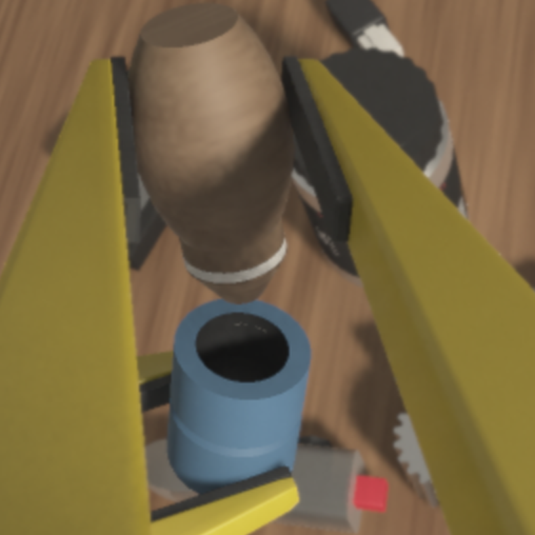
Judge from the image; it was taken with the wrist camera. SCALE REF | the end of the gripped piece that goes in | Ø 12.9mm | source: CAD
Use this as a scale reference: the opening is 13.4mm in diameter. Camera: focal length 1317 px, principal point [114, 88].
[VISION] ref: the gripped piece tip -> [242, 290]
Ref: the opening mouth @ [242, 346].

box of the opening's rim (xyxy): [195, 312, 289, 382]
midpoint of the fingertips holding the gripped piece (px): [203, 74]
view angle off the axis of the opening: 43°
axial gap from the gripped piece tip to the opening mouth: 20.9 mm
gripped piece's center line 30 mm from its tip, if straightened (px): [263, 100]
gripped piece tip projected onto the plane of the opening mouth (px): [230, 400]
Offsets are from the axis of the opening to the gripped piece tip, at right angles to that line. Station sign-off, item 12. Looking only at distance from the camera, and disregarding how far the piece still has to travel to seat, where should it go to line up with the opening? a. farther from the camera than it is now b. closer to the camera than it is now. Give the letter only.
a
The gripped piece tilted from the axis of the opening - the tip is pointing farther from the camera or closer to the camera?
closer
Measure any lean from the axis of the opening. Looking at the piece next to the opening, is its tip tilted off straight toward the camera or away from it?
Its tip is tilted off toward the camera.
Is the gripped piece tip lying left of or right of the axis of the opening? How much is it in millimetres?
left, 0.8 mm
